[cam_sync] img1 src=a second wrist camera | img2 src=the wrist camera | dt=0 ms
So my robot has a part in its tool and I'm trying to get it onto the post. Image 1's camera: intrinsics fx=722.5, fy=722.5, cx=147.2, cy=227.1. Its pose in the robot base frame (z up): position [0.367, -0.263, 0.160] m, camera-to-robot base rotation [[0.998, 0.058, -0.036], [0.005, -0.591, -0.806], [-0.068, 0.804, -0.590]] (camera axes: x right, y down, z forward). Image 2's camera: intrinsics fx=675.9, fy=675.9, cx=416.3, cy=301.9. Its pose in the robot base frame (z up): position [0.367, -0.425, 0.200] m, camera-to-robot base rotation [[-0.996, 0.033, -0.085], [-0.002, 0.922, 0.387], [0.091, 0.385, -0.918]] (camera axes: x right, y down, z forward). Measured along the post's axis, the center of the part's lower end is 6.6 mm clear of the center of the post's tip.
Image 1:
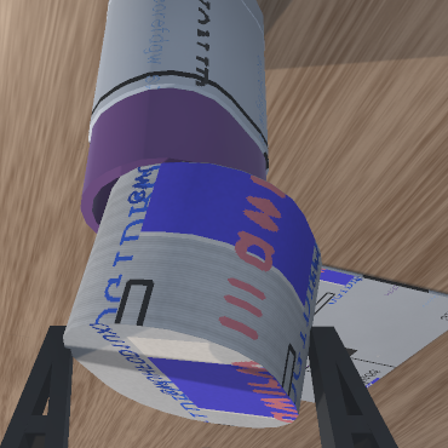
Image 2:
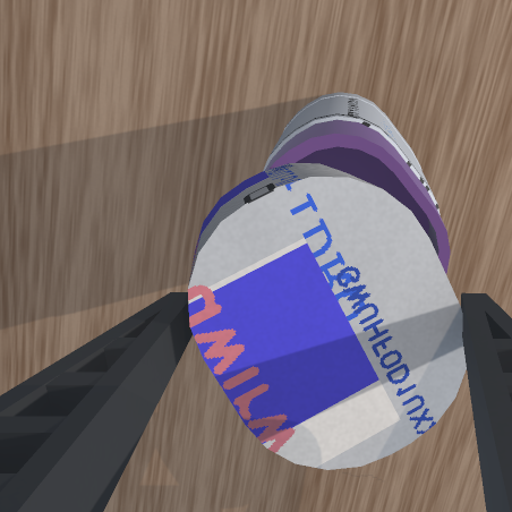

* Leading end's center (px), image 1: [217, 232]
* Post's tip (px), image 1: [175, 224]
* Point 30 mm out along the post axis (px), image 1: [168, 355]
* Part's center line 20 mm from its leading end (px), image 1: [194, 325]
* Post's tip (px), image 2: [352, 238]
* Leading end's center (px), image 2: [311, 284]
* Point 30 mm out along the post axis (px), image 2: [353, 294]
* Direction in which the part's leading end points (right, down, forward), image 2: [-0.27, -0.26, 0.93]
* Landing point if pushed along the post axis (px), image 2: [313, 273]
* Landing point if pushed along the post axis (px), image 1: [217, 205]
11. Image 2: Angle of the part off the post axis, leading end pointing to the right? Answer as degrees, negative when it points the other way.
-10
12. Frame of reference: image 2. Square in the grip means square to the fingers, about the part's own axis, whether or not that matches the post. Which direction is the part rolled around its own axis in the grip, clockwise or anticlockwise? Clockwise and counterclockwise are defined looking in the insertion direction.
Anticlockwise
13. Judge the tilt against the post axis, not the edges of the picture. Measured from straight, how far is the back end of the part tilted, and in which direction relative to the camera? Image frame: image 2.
8°, toward the camera
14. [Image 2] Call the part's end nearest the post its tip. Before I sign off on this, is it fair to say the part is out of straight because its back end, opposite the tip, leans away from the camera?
No
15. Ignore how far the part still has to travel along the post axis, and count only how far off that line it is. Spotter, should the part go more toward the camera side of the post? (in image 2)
Yes
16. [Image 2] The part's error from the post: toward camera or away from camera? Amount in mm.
Away from camera, 8 mm.
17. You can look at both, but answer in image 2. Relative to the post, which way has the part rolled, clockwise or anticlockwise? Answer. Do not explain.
Clockwise
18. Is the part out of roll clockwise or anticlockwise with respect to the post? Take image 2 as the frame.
Clockwise
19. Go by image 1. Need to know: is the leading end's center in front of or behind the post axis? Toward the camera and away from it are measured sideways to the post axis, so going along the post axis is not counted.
In front
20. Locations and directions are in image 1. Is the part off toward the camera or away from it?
toward
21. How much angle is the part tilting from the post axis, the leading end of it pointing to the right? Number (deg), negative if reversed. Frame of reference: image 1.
11
